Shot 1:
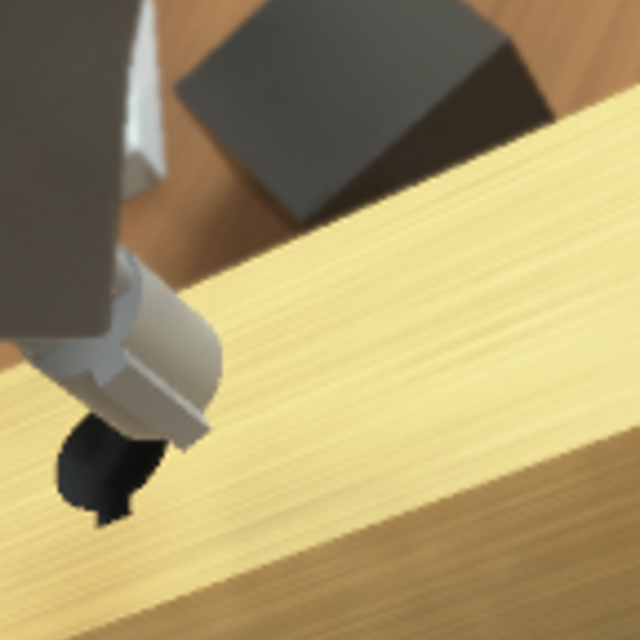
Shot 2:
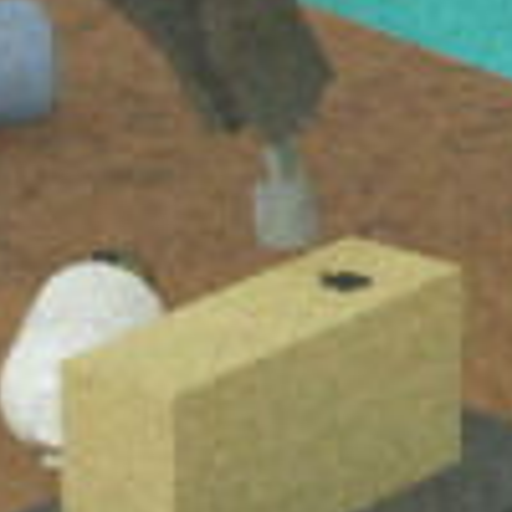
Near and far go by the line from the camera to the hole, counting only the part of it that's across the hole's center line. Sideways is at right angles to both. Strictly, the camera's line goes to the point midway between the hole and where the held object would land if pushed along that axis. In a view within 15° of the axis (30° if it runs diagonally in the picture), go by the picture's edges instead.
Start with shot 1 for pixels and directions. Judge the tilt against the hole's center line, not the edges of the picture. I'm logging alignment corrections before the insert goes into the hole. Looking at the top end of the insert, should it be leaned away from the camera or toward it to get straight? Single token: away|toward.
away
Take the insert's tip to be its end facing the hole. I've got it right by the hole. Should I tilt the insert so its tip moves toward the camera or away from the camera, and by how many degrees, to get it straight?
Tip toward the camera, 9°
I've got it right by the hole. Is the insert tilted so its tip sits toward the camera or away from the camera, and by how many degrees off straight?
Tip away from the camera, 9°
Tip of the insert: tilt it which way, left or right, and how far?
6° to the left
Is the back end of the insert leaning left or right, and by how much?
Left, 6°
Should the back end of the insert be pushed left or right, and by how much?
Right, 6°
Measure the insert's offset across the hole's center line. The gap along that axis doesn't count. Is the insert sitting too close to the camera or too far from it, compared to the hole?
Too close
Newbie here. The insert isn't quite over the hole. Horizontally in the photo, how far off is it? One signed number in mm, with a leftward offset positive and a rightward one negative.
-5.2 mm
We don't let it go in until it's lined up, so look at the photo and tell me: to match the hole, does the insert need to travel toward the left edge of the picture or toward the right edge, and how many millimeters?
Toward the left edge, 5.2 mm
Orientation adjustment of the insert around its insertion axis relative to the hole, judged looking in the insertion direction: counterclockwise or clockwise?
clockwise
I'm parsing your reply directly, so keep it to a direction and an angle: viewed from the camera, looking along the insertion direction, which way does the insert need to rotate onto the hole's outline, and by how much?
clockwise 17°
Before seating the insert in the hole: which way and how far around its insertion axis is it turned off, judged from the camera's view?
counterclockwise 17°
